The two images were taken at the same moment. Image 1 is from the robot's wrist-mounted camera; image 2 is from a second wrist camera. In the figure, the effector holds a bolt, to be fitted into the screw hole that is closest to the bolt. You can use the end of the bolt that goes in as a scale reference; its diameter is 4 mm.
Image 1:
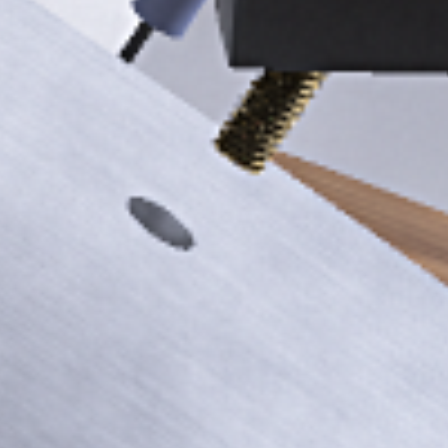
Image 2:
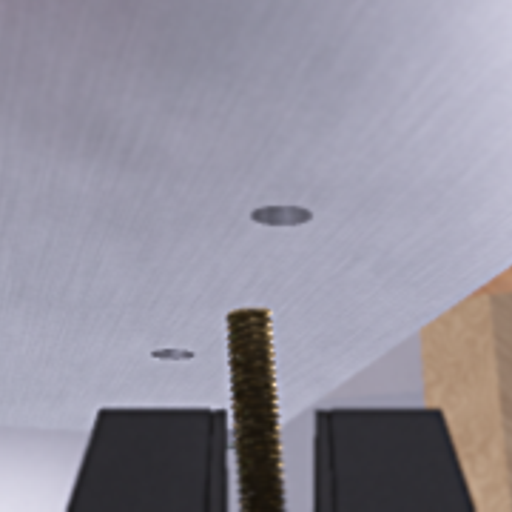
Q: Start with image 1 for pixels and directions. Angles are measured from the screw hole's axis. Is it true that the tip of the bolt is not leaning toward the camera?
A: No
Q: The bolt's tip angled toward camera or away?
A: toward
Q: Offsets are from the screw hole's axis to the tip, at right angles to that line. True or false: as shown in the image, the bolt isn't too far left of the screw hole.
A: True
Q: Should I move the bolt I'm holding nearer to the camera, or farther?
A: I should move it farther.
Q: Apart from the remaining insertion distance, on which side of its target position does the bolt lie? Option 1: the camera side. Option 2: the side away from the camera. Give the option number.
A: 1
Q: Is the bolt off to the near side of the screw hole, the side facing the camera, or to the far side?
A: near
